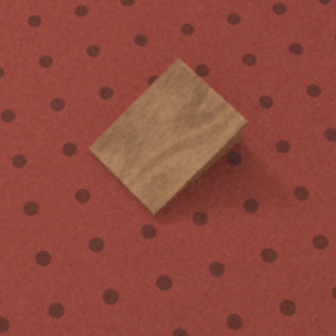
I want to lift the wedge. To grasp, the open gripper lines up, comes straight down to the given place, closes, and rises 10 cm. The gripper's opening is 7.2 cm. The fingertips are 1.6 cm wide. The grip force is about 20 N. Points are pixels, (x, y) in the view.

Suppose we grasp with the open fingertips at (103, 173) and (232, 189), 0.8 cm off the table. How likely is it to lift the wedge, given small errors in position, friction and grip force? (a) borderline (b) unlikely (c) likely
b
